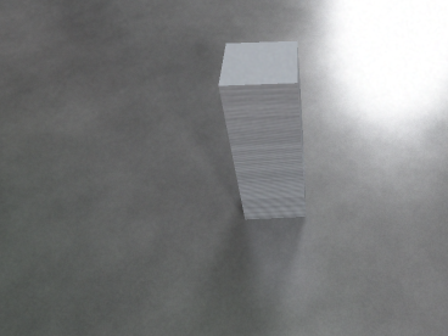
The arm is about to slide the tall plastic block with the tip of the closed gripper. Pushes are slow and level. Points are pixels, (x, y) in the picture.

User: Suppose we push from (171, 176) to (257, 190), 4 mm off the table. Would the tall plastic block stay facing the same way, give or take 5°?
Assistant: Yes.
